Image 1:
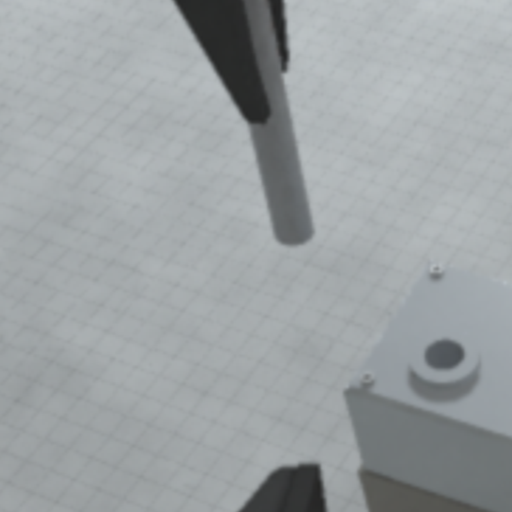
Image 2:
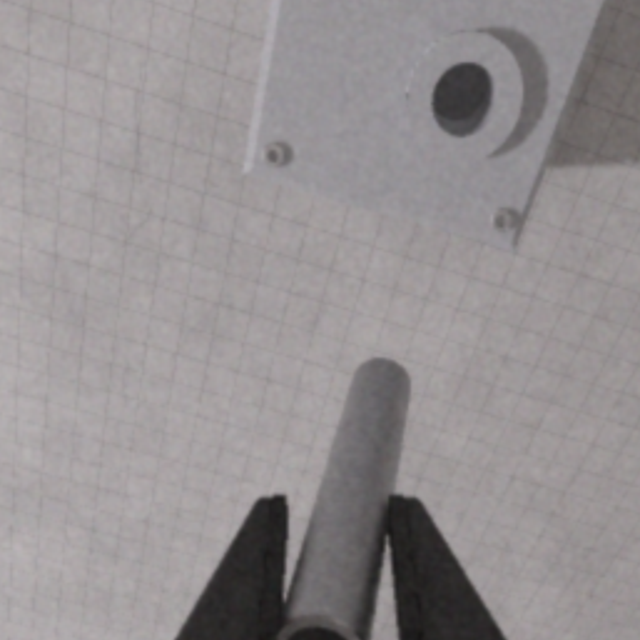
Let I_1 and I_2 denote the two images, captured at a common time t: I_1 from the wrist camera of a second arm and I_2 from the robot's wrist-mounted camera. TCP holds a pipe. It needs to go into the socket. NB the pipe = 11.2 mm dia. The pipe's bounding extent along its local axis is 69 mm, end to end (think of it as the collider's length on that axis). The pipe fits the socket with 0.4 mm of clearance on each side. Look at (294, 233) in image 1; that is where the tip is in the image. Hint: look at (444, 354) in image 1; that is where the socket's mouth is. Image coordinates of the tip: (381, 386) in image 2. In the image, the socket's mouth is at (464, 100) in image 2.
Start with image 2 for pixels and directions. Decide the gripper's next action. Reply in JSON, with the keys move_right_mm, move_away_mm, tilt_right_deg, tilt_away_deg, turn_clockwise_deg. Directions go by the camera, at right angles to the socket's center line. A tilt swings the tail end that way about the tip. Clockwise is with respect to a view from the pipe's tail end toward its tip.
{"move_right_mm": 21.1, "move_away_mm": -38.8, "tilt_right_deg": 5, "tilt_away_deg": 1, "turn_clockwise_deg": 0}
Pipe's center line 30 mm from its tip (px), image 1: (273, 137)
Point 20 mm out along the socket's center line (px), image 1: (437, 306)
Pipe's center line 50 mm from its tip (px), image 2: (343, 550)
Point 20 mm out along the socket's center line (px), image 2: (474, 119)
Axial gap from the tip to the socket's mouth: 29.2 mm
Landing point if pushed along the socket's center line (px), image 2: (382, 325)
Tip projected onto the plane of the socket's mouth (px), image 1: (314, 307)

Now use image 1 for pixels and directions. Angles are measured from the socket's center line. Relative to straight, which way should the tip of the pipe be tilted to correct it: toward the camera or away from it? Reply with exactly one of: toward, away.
away

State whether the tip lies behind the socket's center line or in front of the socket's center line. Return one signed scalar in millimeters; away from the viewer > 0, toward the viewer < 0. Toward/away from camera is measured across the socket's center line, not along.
28.0

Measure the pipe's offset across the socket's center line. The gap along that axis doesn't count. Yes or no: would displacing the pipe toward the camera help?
Yes
